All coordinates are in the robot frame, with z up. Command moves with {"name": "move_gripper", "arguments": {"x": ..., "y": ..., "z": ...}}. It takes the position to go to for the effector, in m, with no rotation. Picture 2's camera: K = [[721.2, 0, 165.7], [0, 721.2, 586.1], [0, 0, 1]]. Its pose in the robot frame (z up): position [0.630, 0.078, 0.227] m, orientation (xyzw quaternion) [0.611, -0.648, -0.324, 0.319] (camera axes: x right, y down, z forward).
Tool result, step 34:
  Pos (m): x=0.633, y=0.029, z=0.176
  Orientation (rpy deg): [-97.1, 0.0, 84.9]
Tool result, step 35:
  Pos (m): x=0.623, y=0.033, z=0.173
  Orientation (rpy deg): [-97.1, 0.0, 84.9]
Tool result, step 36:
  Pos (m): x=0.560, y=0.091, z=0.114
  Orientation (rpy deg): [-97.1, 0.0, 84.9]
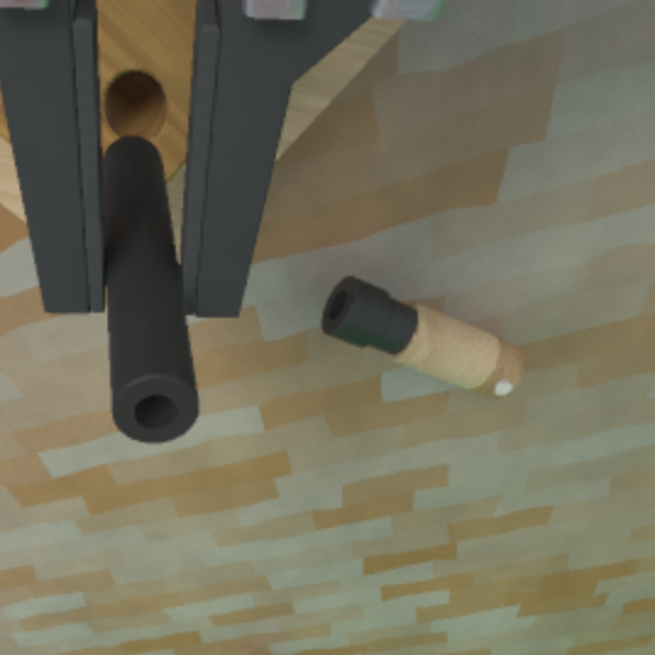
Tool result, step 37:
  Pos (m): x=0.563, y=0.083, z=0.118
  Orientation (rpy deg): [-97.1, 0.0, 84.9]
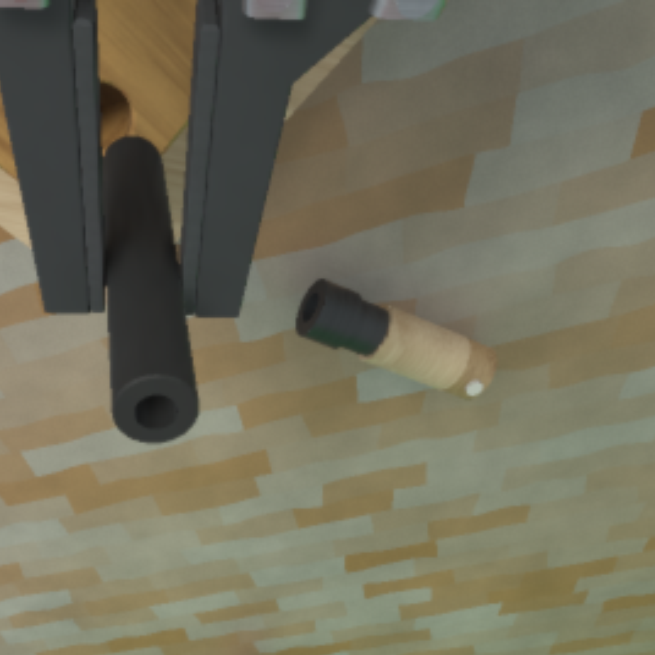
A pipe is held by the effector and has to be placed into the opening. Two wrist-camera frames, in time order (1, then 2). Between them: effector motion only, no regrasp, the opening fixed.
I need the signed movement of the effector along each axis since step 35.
x=-0.060, y=0.050, z=-0.055

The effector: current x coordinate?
0.563 m

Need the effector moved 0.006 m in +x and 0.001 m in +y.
{"name": "move_gripper", "arguments": {"x": 0.569, "y": 0.084, "z": 0.118}}
